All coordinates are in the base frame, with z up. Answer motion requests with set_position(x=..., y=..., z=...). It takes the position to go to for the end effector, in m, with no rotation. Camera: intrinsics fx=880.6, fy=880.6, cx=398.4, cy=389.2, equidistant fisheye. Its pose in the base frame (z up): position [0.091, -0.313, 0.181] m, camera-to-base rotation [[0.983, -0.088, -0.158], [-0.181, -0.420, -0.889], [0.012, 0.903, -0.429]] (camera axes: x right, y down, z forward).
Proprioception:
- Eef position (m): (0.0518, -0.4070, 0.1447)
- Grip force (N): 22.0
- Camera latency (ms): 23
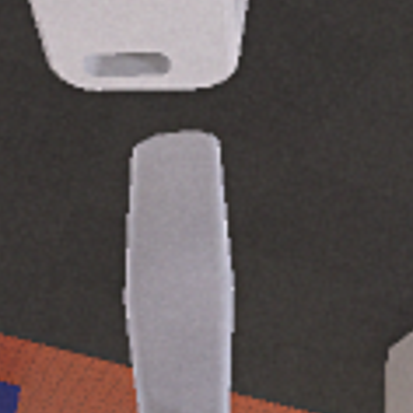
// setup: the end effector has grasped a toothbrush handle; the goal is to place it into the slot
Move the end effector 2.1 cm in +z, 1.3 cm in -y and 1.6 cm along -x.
set_position(x=0.0358, y=-0.4200, z=0.1657)
